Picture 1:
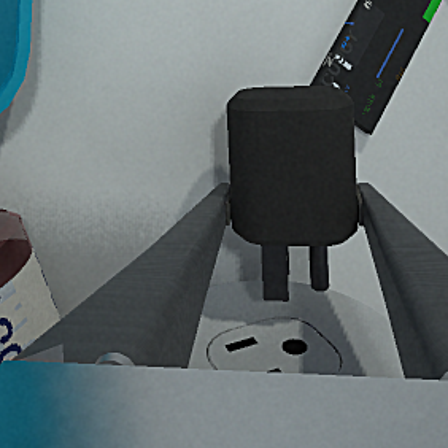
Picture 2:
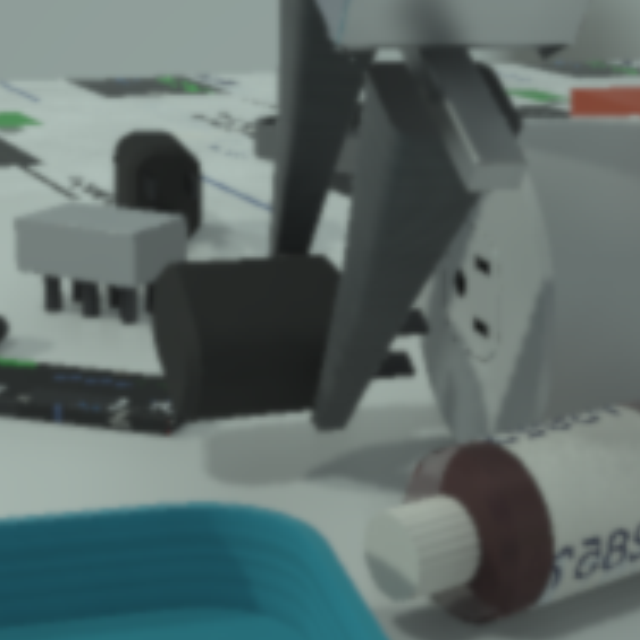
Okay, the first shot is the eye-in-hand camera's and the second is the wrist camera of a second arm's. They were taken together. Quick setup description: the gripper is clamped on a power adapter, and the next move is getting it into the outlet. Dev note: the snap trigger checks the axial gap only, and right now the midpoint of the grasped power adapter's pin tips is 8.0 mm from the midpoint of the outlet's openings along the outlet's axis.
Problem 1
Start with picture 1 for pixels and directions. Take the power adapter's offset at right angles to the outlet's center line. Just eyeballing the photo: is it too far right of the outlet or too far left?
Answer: It's too far right.
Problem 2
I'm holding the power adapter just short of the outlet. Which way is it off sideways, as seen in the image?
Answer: Right.
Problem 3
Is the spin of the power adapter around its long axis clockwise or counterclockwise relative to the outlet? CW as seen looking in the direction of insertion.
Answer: Clockwise
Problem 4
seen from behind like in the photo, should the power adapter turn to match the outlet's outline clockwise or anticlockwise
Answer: anticlockwise
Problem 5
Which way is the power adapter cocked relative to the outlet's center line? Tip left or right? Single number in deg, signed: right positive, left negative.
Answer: 1
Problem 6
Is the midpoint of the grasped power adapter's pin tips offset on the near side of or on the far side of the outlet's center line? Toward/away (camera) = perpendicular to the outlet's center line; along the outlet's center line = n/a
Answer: Far side
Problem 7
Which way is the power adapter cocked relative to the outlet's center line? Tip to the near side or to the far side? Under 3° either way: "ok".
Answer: ok
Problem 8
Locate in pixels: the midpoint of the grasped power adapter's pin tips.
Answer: (297, 287)
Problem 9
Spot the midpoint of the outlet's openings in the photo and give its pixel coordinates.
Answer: (272, 353)
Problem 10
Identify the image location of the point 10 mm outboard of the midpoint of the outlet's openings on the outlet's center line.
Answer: (271, 311)
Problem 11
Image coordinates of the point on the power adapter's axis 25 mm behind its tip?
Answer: (292, 192)
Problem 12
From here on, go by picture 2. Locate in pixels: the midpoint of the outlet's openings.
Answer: (471, 290)
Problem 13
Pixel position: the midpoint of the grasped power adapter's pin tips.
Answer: (410, 324)
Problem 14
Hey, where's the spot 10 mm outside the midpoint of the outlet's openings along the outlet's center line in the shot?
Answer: (425, 293)
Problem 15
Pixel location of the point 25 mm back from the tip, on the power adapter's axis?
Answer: (295, 333)
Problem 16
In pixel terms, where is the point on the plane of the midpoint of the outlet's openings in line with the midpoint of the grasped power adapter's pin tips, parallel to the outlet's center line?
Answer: (446, 321)
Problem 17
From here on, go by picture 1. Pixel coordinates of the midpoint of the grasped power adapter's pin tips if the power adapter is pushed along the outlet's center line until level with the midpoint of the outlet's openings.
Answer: (297, 317)
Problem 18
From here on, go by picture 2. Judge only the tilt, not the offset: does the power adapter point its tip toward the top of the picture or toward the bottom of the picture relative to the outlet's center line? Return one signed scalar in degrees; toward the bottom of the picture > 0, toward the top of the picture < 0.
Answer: 0
